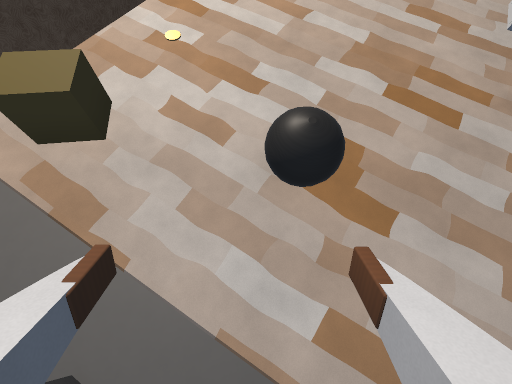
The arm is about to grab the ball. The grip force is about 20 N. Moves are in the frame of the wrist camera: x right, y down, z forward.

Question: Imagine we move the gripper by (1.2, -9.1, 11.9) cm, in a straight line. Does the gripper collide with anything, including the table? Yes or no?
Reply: Yes

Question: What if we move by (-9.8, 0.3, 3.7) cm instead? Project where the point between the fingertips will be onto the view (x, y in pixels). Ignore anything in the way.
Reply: (54, 248)

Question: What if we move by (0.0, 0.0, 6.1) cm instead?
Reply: (242, 234)

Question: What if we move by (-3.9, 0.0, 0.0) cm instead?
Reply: (133, 259)
